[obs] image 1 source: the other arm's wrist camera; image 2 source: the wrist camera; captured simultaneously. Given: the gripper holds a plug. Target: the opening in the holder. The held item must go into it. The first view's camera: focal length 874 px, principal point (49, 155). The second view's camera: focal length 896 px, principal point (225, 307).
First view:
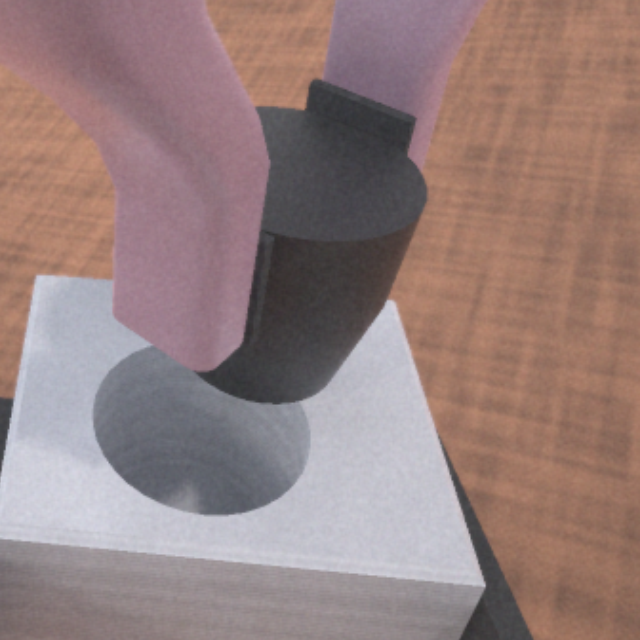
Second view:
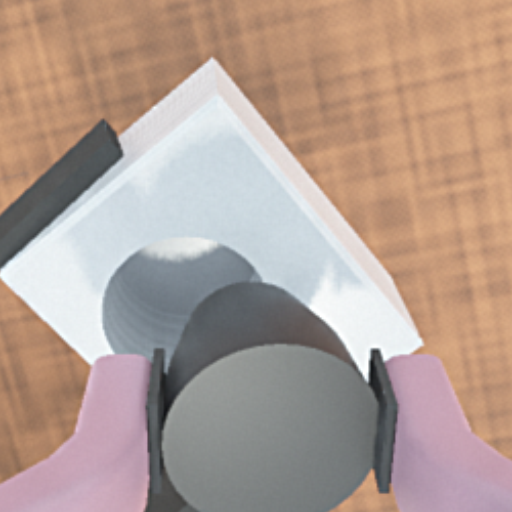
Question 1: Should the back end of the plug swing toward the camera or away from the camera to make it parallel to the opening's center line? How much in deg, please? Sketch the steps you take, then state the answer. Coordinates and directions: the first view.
If it were straight, the plug would be seen about 46° from end-on
It's seen about 49° from end-on
Its back end leans 49 - 46 = 3° away from the camera, so its leading end points toward the camera
Final answer: Toward, 3°

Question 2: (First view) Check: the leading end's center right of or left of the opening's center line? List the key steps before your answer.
Leading end at (255, 344), opening at (200, 419)
Gap along the axis ≈ 6.7 mm
Pushed straight in, it lands at (248, 382)
Its miss has a component of 41.7 px right
Scale that way ≈ 8.37 px/mm
Offset = 41.7 / 8.37 = 5.0 mm
Final answer: Right

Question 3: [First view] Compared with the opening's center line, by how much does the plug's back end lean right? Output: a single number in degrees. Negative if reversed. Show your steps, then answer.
Leading end at (255, 344)
20 mm back along its center line: (285, 210)
If it were straight, that would be at (279, 214)
The difference has a component of 4.7 px right
At about 9.48 px/mm, that's 4.7 / 9.48 = 0.5 mm
Its back end leans asin(0.5 / 20) = 1° that way, so its leading end points left
Final answer: +1

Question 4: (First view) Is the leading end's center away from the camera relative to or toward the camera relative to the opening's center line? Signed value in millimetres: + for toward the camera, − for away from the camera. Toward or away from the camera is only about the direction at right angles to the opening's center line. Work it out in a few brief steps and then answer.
The first view: leading end at (255, 344), opening at (200, 419)
The second view: leading end at (248, 340), opening at (186, 316)
Let g be the gap along the axis, d the offset away from the first view's camera, and s the offset to the right in the first view
s ≈ 5.0 mm
In the first view it looks 9.9 mm out along the axis: 0.65 g + 0.76 d - 0.03 s = 9.9
In the second view it looks 3.5 mm out along the axis: 0.45 g - 0.44 d + 0.77 s = 3.5
Solving: g = 6.6 mm, d = 7.6 mm
Final answer: -7.6

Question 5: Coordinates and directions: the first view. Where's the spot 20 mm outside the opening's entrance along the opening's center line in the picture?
(218, 296)

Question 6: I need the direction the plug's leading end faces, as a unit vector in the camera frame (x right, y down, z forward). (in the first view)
[-0.04, 0.85, 0.52]

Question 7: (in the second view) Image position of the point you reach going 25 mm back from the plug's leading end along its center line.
(272, 438)

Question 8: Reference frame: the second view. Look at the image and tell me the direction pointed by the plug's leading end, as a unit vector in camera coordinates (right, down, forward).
[-0.09, -0.44, 0.89]

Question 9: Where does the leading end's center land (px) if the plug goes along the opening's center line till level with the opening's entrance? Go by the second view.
(245, 319)

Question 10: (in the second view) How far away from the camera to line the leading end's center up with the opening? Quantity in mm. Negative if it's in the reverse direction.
-1.2

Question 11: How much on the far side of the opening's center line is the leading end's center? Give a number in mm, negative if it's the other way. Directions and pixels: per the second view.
+1.2
